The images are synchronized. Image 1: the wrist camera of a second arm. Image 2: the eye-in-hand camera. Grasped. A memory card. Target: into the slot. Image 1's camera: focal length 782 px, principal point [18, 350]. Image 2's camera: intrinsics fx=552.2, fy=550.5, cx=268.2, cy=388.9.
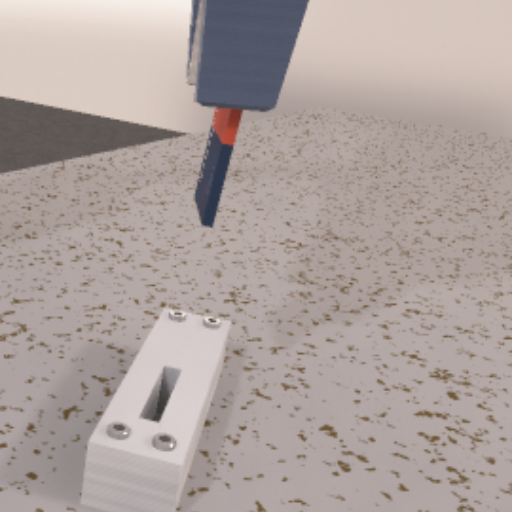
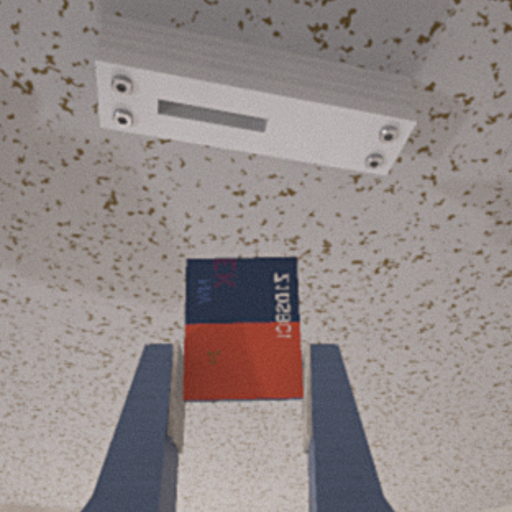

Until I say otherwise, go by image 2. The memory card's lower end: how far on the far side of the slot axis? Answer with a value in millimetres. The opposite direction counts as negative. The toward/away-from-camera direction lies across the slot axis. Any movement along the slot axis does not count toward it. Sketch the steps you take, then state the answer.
Image 2: leading end at [241, 259], slot at [213, 116]
Image 1: leading end at [202, 211], slot at [161, 392]
Let g be the gap along the axis, d the offset away from image 2's camera, and s the offset to the right in image 2
s ≈ 7.7 mm
In image 2 it looks 27.3 mm out along the axis: 0.67 g + 0.74 d - 0.03 s = 27.3
In image 1 it looks 2.1 mm across the axis (right is positive): 1.0 d = 2.1
Solving: g = 38.8 mm, d = 2.1 mm
So: +2.1

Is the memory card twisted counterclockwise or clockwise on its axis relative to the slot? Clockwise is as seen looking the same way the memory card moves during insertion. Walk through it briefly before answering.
Across its leading end, its midline runs from [186, 260] to [297, 258]
Matched to the slot, that would run from [186, 254] to [295, 264]
So it's rolled about 12° counterclockwise
So: counterclockwise

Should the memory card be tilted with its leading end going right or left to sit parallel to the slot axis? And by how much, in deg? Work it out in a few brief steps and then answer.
Leading end at [241, 259]
30 mm back along its center line: [243, 390]
If it were straight, that would be at [239, 386]
The difference has a component of 4.8 px right
At about 5.02 px/mm, that's 4.8 / 5.02 = 1.0 mm
Its back end leans asin(1.0 / 30) = 2° that way, so its leading end points left
So: right, 2 degrees

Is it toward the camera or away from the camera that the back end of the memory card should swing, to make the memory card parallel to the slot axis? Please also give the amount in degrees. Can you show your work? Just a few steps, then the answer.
If it were straight, the memory card would be seen about 55° from end-on
It's seen about 59° from end-on
Its back end leans 59 - 55 = 4° away from the camera, so its leading end points toward the camera
So: toward, 4 degrees
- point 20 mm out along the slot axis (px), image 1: [175, 308]
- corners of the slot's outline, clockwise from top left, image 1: [163, 365], [181, 369], [159, 422], [138, 417]
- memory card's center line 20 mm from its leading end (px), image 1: [227, 111]
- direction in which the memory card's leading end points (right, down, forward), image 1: [-0.14, 0.89, 0.42]
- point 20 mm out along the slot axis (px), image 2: [209, 182]
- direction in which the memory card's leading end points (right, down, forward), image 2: [-0.02, -0.95, 0.30]
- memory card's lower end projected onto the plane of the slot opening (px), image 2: [244, 125]
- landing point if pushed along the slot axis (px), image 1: [173, 378]

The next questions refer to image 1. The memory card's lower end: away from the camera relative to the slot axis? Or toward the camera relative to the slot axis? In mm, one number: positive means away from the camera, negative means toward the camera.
+7.7

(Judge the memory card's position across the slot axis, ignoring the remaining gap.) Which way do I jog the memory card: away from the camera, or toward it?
toward
